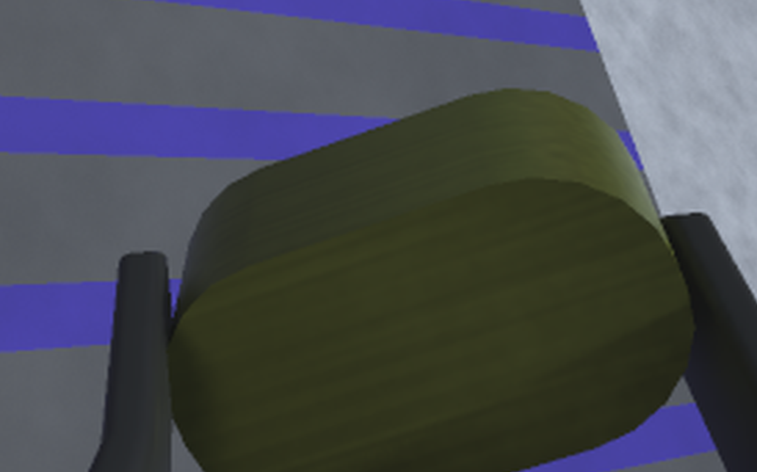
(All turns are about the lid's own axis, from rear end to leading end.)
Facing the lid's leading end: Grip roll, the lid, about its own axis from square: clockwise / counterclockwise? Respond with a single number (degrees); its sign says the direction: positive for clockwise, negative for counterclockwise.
19.1
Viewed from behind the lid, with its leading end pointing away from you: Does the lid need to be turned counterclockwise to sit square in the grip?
No
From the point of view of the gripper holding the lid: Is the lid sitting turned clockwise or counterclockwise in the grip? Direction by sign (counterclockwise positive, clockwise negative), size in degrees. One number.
19.1
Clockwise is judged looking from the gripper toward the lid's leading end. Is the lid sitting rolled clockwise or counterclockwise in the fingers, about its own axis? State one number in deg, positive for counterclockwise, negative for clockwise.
19.1
